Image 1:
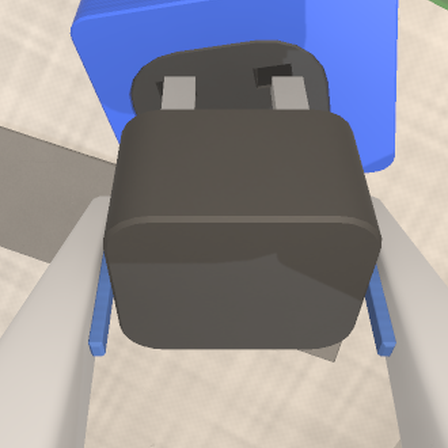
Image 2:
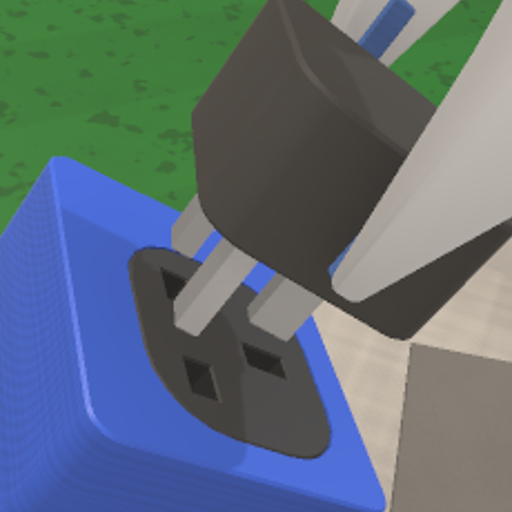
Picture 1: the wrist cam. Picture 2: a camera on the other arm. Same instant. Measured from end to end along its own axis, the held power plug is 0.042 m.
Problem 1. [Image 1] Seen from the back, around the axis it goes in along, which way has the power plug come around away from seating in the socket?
Clockwise

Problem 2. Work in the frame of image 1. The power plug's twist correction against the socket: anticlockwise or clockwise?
The twist correction is anticlockwise.

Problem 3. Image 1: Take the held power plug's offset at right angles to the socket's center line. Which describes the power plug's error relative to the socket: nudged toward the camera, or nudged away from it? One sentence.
It's nudged toward the camera.
